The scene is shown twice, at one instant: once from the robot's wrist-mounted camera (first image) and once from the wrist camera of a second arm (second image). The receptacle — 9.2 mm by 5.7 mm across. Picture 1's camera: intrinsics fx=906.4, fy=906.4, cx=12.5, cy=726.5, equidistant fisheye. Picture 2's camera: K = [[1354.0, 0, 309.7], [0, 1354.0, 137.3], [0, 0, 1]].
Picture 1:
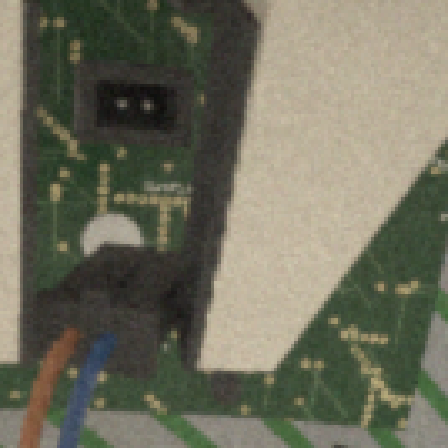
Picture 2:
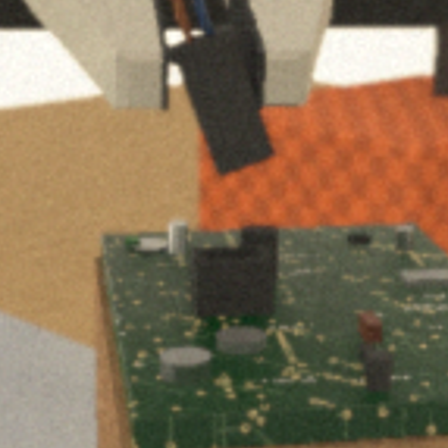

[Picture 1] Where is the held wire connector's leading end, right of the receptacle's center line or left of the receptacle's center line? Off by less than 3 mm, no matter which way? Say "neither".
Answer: neither
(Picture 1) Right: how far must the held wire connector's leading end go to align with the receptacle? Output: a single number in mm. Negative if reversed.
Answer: 0.2
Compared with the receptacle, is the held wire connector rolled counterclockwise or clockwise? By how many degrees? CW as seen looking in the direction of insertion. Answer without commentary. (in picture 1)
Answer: 0°
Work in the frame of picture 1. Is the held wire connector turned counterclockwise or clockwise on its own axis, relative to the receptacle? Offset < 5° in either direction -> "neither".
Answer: neither
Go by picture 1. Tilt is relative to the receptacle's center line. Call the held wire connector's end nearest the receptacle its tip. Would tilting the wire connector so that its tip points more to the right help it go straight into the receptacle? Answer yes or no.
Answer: no
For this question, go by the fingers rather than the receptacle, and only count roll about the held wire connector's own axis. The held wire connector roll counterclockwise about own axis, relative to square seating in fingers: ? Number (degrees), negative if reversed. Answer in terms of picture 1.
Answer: 0
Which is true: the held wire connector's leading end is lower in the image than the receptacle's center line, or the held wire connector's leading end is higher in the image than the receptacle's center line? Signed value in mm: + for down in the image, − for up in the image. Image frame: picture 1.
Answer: 15.3
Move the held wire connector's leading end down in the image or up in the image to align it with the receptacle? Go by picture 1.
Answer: Up
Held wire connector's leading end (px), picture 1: [147, 271]
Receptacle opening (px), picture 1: [136, 106]
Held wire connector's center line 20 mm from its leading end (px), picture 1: [91, 336]
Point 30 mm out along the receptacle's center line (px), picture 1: [178, 143]
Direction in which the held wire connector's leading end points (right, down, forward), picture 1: [0.35, -0.68, 0.65]
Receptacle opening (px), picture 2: [232, 253]
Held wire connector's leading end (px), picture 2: [245, 163]
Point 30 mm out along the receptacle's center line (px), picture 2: [233, 71]
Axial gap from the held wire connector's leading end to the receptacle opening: 18.3 mm
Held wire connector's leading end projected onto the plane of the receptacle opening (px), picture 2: [244, 280]
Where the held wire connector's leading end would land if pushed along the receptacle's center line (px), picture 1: [128, 229]
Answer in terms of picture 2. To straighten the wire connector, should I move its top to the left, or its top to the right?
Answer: Top to the right
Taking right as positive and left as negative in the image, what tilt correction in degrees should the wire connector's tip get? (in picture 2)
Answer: -20°
